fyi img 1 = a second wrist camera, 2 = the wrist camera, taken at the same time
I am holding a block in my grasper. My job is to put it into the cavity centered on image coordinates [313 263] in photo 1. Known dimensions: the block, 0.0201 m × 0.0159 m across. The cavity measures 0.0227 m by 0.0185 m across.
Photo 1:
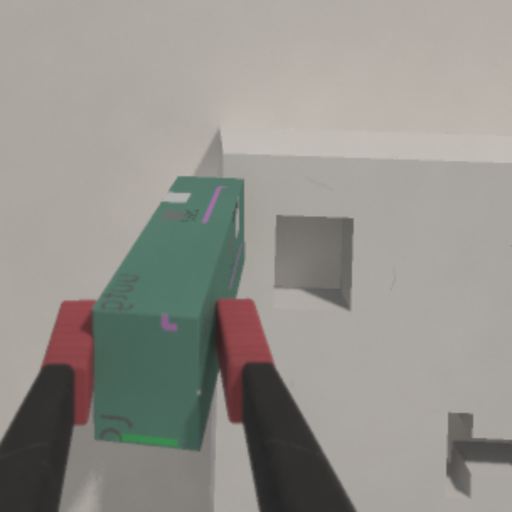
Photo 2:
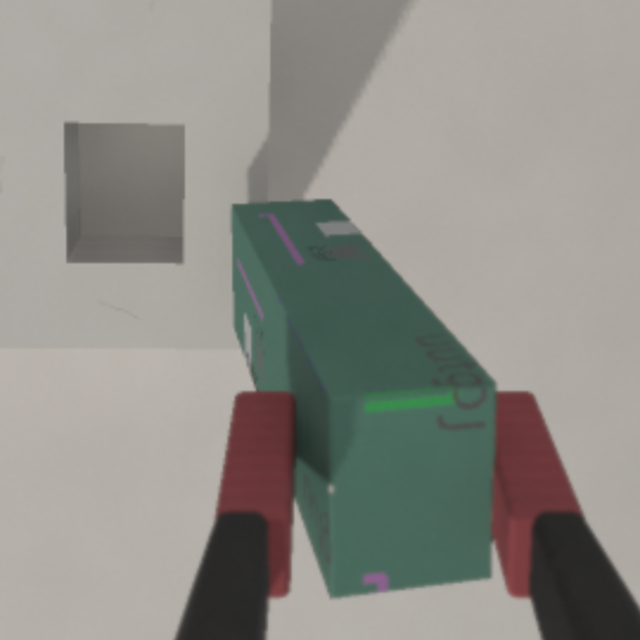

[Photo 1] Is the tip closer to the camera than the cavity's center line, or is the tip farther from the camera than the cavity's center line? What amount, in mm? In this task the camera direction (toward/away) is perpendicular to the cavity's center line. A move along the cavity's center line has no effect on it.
17 mm closer
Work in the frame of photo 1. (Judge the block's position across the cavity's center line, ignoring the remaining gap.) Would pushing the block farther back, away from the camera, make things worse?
No
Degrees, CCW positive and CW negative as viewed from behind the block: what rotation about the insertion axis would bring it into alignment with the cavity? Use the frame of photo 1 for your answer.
-2°
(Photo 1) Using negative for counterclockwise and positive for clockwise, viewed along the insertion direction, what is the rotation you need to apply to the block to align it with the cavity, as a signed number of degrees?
+2°
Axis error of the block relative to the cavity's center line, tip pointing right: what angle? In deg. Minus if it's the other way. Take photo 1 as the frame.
8
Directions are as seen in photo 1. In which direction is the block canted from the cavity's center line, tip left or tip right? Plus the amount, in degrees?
8 deg right
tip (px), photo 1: (211, 218)
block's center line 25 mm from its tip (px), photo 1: (195, 256)
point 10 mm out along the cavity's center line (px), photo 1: (319, 278)
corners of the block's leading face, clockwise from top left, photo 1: (178, 175), (244, 178), (244, 261), (178, 257)
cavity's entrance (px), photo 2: (124, 194)
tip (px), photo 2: (282, 262)
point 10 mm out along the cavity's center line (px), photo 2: (116, 212)
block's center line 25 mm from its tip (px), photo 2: (312, 315)
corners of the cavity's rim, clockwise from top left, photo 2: (63, 122), (184, 124), (184, 263), (66, 262)
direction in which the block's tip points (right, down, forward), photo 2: [-0.20, -0.18, 0.96]
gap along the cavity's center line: 2 mm
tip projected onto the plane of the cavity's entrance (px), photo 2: (281, 259)
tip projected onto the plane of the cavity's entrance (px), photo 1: (211, 216)
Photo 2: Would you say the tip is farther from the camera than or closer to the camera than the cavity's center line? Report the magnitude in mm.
7 mm farther
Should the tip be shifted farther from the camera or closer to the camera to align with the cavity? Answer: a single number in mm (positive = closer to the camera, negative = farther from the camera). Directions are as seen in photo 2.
7
